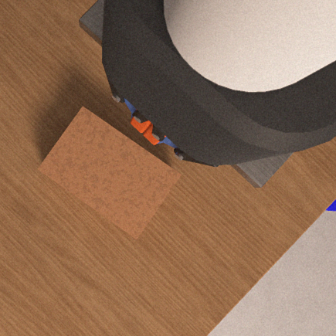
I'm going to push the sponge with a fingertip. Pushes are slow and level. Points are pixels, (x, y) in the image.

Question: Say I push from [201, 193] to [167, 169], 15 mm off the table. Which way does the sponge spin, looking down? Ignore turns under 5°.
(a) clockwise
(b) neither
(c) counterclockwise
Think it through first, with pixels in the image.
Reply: In the image, it goes mostly left.
The center of mass is at [108, 173].
The push's line passes above the center of mass.
Pushing left, above the center of mass, turns it counterclockwise.
Answer: c
